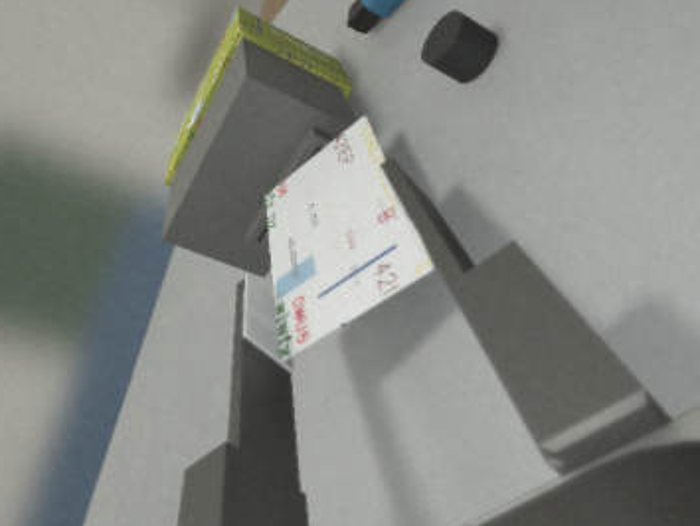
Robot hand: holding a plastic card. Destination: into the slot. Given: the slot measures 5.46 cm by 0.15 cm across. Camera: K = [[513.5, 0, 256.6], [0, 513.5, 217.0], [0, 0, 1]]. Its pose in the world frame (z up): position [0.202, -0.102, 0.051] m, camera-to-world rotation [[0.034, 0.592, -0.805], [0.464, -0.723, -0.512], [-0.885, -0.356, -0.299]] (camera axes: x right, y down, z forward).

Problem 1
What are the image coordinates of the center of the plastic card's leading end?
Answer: (313, 158)

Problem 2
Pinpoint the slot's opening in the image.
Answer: (287, 197)

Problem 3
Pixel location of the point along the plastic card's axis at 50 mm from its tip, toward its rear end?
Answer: (331, 236)

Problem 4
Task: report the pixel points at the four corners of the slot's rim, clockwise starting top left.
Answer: (317, 148), (320, 149), (260, 241), (258, 240)

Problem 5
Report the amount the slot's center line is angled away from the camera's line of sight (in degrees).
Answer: 33 degrees

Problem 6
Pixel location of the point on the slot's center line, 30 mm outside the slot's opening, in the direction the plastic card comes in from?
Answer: (294, 238)

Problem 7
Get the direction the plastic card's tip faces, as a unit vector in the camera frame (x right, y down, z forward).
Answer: [-0.04, -0.62, 0.79]

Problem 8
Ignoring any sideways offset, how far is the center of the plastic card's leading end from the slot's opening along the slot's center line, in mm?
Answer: 3 mm

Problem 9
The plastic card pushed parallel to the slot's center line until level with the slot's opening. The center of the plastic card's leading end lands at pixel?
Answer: (312, 154)

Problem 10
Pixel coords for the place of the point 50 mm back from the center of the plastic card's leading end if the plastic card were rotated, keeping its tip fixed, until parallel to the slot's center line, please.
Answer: (334, 229)

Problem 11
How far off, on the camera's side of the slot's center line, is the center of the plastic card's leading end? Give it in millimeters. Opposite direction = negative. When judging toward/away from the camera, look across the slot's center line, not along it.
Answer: 18

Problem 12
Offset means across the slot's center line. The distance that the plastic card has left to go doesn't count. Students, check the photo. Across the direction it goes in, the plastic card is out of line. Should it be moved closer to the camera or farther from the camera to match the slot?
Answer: Farther

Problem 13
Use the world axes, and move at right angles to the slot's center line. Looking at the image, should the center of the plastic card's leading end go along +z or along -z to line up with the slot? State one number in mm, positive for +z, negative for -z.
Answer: -1

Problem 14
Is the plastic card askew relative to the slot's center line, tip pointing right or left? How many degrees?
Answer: right, 1 degree

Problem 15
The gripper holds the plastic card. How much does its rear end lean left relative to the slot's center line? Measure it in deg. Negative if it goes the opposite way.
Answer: 1

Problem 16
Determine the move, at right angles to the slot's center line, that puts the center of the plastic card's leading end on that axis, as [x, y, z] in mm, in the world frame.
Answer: [0.8, -23.2, -1.3]

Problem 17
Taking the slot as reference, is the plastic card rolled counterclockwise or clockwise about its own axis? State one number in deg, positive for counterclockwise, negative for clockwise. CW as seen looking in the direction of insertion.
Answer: -18

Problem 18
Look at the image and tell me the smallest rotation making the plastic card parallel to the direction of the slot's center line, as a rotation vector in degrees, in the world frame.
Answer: [0, -1, 3]

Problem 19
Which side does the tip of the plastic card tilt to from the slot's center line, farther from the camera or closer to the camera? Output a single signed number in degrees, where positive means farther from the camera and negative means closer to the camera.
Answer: -3

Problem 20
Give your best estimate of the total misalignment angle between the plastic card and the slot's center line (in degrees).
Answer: 4 degrees
